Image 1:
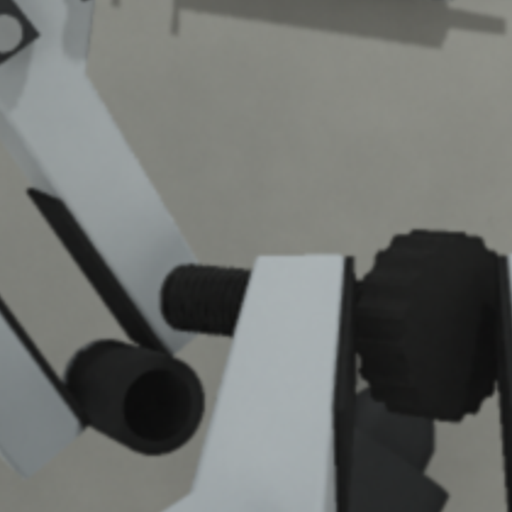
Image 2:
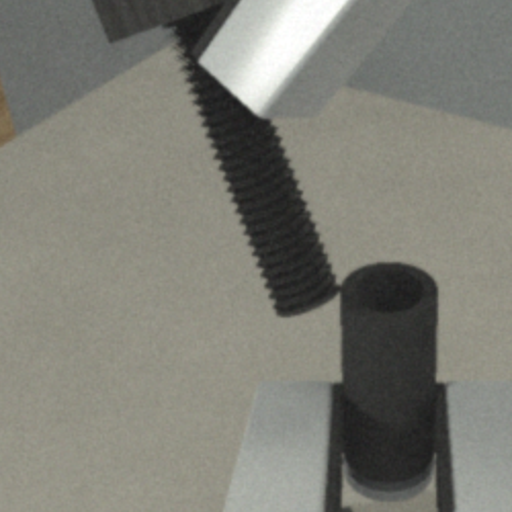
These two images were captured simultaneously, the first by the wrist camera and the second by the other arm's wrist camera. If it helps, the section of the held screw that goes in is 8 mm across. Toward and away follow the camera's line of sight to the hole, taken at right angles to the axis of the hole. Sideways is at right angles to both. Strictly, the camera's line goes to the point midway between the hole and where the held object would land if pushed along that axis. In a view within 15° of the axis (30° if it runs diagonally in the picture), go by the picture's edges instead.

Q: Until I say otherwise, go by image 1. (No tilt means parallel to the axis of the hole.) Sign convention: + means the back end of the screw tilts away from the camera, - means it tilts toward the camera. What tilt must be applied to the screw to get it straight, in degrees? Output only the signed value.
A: -28
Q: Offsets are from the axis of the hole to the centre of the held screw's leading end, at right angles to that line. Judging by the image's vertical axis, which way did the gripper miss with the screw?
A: Up
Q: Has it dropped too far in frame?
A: No
